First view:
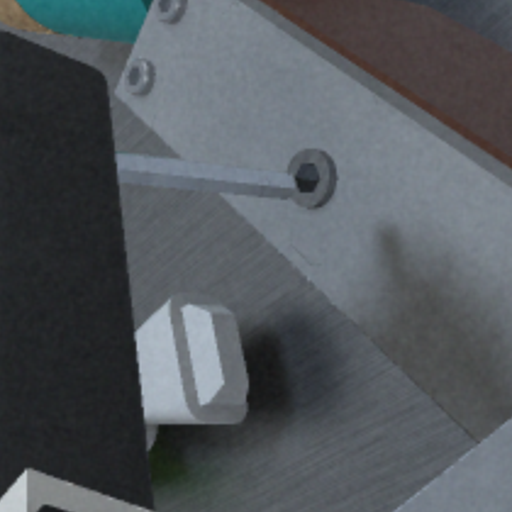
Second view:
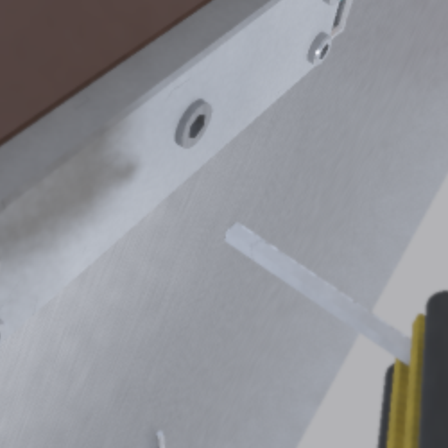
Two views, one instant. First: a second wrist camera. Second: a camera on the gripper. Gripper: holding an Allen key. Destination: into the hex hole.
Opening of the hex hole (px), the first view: (307, 177)
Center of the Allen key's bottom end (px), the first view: (285, 185)
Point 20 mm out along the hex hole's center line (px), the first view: (166, 157)
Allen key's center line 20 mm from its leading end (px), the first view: (131, 168)
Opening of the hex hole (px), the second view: (197, 126)
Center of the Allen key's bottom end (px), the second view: (231, 231)
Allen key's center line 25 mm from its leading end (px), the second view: (393, 341)
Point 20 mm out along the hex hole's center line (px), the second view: (324, 202)
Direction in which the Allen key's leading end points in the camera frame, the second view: [-0.82, -0.56, 0.15]
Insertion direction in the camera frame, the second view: [-0.85, -0.52, 0.12]
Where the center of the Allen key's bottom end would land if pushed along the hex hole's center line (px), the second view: (150, 181)
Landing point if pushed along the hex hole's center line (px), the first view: (375, 198)

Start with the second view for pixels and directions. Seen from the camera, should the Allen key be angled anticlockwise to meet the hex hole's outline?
Yes

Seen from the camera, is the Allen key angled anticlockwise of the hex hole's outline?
No

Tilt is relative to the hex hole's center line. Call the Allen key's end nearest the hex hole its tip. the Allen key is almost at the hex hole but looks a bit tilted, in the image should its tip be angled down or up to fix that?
its tip should be angled down.

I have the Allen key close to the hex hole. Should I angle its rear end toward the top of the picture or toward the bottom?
Top

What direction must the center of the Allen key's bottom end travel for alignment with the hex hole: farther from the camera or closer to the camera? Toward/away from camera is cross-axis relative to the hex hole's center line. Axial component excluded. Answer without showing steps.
Farther

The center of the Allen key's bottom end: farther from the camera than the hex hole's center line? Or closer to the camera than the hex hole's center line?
Closer

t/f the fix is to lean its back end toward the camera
false

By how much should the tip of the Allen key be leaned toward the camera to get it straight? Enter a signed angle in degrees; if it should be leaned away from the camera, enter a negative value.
1.9°

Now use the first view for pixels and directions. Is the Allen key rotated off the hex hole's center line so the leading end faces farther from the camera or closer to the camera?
Farther

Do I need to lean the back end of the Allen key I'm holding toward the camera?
No.
